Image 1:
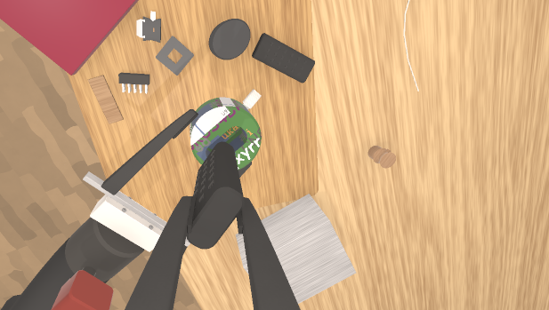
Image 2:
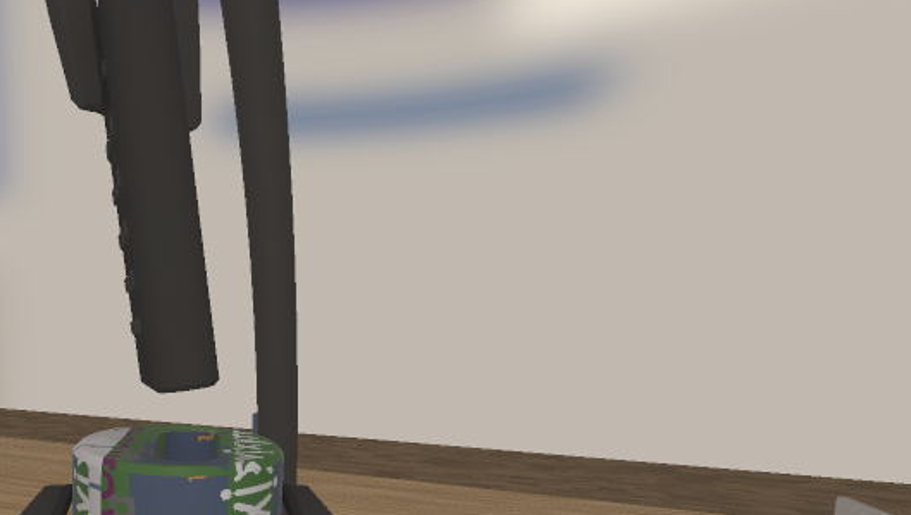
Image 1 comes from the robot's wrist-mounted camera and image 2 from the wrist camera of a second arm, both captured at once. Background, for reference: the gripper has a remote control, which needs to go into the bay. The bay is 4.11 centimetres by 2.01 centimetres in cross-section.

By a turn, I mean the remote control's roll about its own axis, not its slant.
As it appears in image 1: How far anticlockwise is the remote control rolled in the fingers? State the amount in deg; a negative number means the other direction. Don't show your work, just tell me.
-32
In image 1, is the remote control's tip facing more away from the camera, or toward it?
Away
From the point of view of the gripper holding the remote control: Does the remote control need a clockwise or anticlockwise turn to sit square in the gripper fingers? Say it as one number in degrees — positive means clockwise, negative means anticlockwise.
-32
